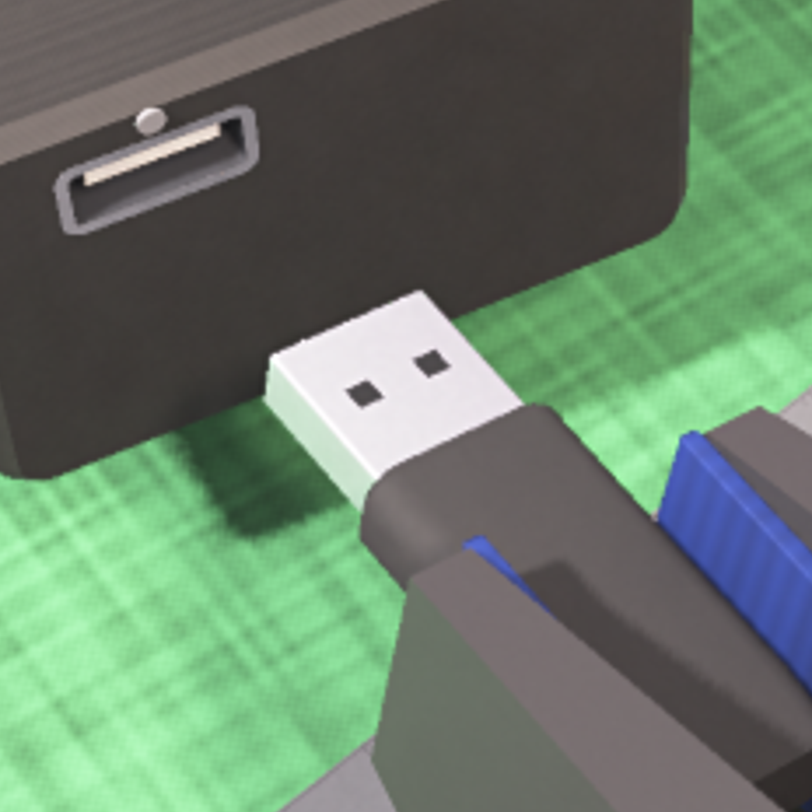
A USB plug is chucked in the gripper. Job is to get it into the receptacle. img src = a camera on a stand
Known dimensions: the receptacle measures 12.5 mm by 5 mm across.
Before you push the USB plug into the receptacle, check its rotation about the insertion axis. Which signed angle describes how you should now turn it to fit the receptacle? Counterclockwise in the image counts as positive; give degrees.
+12°
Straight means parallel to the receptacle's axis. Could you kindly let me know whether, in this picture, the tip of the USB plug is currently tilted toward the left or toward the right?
The tip is tilted toward the left.
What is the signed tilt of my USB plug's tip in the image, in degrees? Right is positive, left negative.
-10°
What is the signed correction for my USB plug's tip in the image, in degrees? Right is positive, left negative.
10°
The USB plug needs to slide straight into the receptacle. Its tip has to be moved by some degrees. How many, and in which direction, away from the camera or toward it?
4 degrees, away from the camera.
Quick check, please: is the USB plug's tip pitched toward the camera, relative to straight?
Yes
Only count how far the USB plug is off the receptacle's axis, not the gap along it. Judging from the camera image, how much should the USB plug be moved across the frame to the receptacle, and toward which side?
4.8 mm toward the left
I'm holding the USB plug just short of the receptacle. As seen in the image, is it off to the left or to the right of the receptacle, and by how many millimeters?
To the right, 4.8 mm
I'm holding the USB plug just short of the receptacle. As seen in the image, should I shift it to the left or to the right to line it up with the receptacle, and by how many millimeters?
To the left, 4.8 mm
